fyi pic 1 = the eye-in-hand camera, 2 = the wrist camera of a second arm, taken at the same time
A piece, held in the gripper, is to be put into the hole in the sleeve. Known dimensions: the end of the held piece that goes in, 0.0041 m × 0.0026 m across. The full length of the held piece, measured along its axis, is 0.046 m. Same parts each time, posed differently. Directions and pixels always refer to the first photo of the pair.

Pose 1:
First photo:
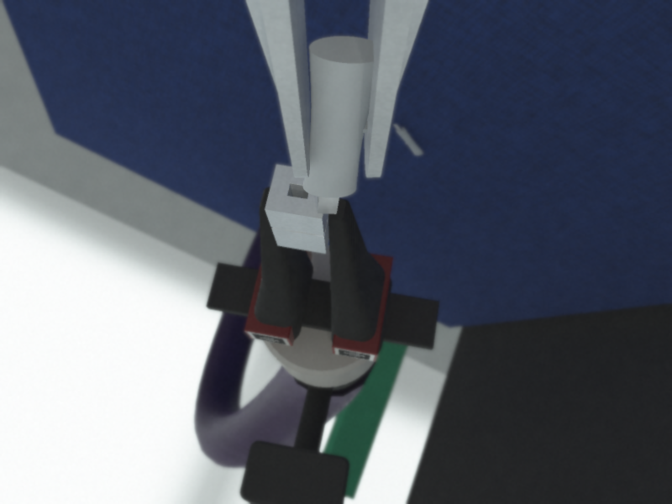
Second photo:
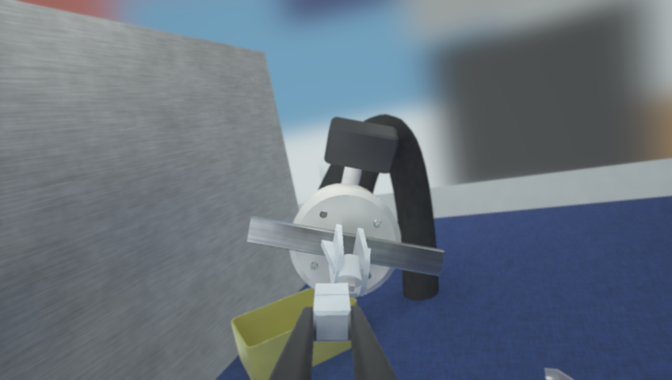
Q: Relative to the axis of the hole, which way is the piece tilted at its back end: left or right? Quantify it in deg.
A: Right, 6°
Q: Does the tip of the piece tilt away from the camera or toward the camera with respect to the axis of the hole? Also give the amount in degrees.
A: Toward, 3°
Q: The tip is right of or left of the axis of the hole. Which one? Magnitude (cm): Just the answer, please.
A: Right, 0.55 cm
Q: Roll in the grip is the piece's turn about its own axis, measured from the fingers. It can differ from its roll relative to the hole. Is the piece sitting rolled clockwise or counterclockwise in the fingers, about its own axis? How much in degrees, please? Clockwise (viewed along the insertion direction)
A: 0°
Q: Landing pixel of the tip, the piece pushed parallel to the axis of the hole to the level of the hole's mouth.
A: (327, 209)
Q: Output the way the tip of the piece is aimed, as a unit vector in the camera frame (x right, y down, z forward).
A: [-0.08, 0.40, 0.91]

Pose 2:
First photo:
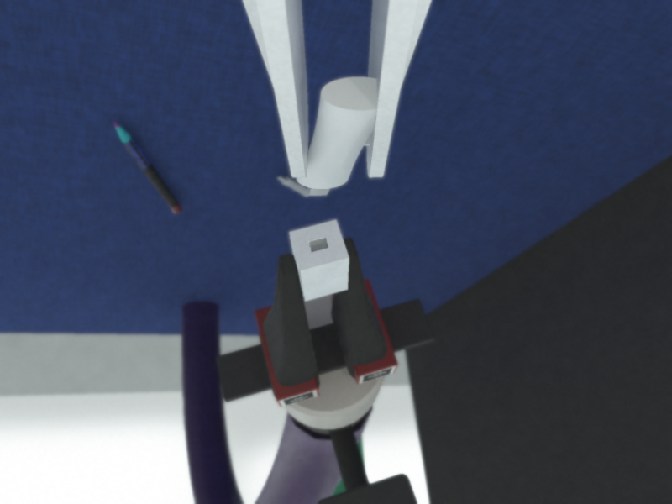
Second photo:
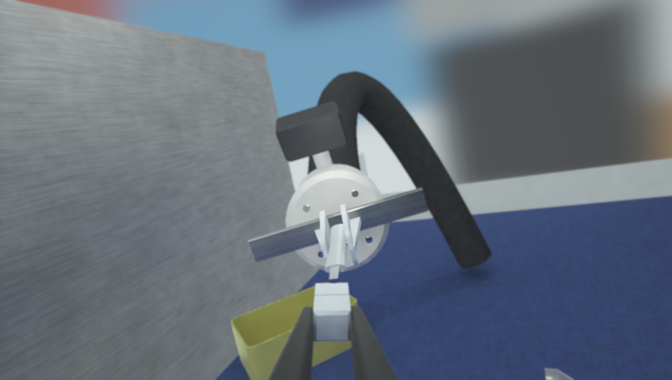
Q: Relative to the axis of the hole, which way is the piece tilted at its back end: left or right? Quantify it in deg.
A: Right, 8°
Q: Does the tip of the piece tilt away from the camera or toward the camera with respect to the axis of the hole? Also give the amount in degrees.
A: Away, 15°
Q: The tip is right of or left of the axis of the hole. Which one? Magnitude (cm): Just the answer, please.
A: Right, 0.05 cm
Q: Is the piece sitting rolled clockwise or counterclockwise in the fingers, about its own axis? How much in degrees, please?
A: Counterclockwise, 4°
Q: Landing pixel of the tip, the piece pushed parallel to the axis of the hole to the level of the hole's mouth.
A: (319, 234)
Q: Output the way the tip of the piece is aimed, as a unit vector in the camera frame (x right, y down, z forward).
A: [-0.16, 0.17, 0.97]

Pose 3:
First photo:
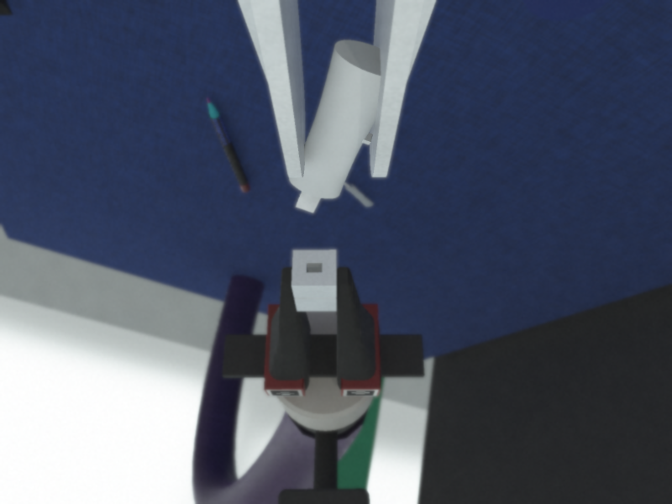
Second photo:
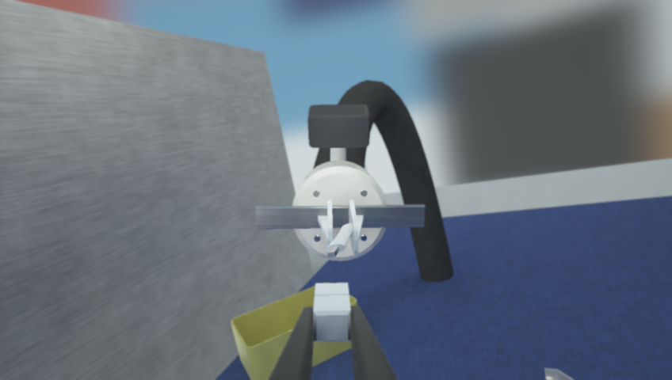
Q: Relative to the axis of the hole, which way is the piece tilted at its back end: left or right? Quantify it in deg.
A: Right, 14°
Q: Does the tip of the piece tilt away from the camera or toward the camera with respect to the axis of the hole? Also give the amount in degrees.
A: Away, 4°
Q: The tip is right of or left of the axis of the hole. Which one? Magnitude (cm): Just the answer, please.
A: Left, 0.04 cm
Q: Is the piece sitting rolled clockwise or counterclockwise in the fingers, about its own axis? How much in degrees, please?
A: Clockwise, 14°
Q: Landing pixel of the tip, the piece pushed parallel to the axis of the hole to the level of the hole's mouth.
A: (313, 277)
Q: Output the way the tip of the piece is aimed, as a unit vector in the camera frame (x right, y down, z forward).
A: [-0.25, 0.36, 0.90]

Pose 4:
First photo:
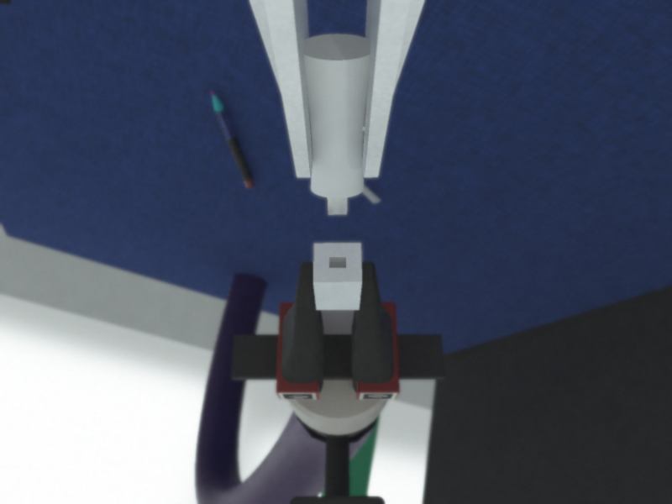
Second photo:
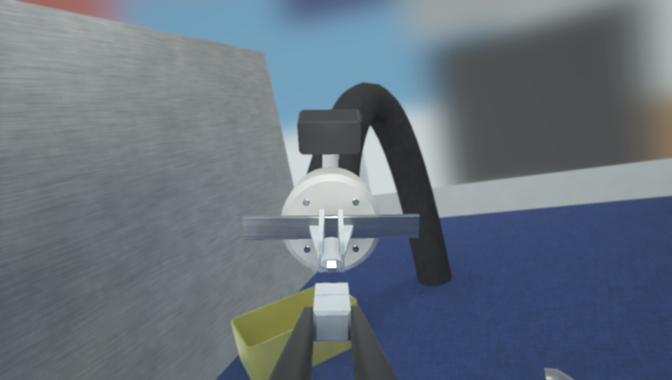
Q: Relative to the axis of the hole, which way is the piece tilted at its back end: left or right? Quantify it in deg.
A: 0°
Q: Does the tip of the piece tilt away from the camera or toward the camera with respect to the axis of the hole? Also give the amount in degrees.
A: 0°
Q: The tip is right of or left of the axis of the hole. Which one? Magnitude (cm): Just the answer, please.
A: 0.00 cm
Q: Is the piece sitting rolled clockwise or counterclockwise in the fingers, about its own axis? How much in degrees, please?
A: 0°
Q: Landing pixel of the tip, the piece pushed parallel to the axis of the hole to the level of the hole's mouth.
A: (337, 262)
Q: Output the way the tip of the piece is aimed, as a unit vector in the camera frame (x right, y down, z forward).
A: [0.00, 0.41, 0.91]

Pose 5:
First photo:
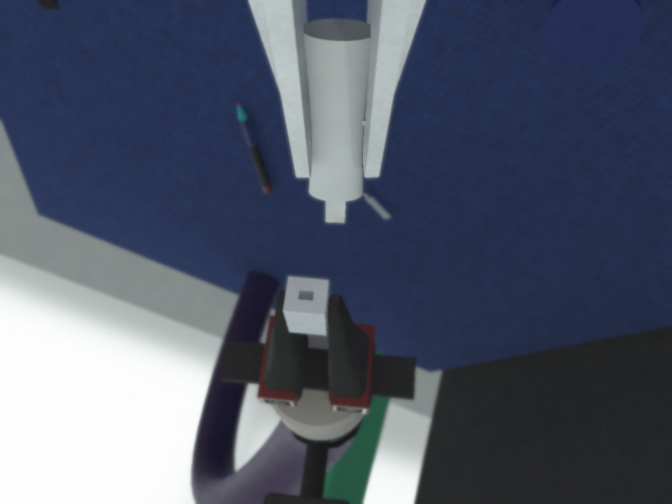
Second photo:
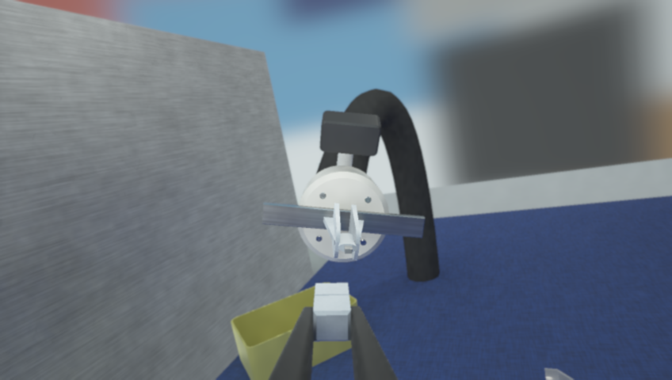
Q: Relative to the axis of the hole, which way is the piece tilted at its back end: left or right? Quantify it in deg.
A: Right, 2°
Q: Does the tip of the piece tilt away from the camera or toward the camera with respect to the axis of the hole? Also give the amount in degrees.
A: Toward, 6°
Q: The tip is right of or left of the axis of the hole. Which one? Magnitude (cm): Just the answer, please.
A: Right, 0.88 cm
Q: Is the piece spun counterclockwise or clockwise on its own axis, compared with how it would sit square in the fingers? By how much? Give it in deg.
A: Clockwise, 2°
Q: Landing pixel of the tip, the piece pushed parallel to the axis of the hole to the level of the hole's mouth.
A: (336, 300)
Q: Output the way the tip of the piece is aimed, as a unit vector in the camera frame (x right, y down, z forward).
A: [-0.01, 0.51, 0.86]

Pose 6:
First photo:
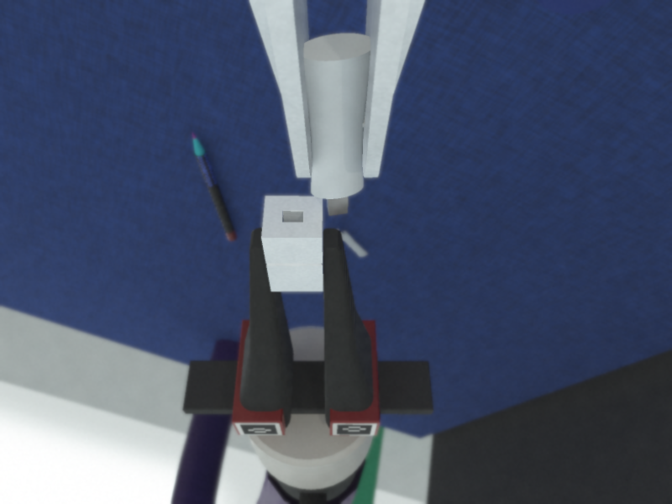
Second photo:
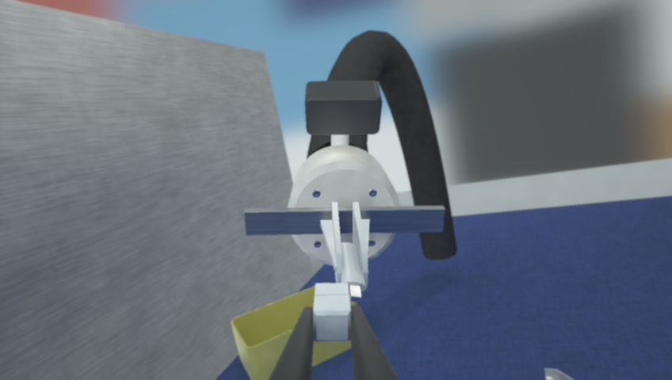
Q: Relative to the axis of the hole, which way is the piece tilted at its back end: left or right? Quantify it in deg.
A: Left, 1°
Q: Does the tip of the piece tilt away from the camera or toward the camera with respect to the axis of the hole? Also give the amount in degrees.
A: Away, 9°
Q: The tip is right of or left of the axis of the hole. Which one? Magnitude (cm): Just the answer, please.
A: Right, 0.96 cm
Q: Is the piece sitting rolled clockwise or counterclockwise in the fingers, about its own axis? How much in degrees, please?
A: Counterclockwise, 9°
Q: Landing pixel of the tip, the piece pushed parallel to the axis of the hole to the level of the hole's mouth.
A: (337, 210)
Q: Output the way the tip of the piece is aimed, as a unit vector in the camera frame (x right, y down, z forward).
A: [0.00, 0.41, 0.91]
